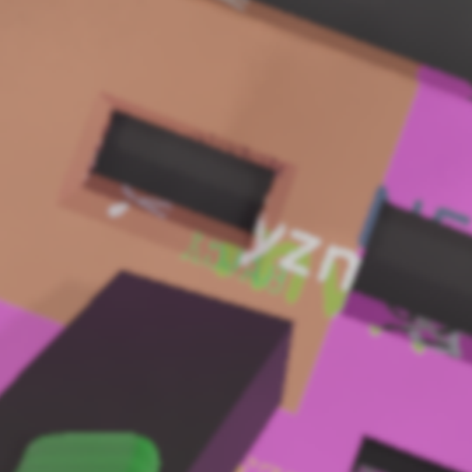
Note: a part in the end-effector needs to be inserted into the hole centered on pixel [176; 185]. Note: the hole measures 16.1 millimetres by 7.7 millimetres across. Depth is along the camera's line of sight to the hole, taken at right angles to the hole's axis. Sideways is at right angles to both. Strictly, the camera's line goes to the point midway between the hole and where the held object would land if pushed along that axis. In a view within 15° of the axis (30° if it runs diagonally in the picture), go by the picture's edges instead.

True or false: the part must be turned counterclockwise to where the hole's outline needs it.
False

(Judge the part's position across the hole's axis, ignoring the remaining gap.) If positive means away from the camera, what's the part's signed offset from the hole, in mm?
+2.9 mm

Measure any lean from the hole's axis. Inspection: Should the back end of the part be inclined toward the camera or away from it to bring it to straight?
The back end should be inclined 6° toward the camera.

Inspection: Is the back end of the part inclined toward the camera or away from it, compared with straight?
The back end is inclined 6° away from the camera.

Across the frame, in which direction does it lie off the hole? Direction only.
right

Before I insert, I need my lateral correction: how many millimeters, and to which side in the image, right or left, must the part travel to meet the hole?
6.5 mm, left

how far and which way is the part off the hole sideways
6.5 mm right

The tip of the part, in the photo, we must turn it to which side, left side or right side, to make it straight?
left

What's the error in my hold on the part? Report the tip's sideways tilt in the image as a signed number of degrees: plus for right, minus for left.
12°

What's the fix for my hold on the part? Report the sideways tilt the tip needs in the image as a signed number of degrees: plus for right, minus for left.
-12°
